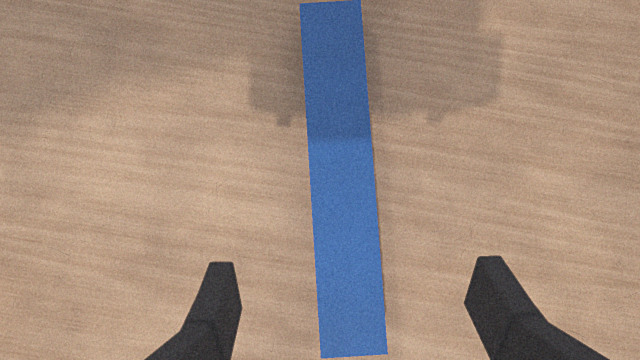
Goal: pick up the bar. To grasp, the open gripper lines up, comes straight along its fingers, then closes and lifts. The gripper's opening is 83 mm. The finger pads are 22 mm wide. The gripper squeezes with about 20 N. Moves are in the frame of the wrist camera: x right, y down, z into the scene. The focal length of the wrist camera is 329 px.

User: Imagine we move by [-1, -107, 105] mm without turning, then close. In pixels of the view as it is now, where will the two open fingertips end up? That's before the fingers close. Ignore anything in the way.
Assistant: [275, 78] and [398, 75]

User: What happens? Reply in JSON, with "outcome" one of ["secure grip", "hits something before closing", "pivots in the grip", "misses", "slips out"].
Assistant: {"outcome": "secure grip"}
